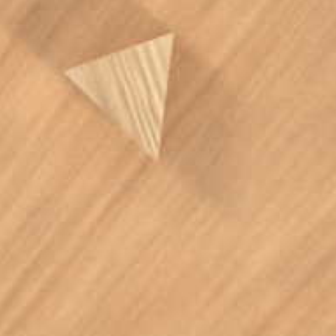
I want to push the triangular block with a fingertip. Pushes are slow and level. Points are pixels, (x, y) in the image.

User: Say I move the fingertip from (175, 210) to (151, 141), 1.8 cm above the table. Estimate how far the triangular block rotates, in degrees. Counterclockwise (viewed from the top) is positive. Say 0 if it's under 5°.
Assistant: 0
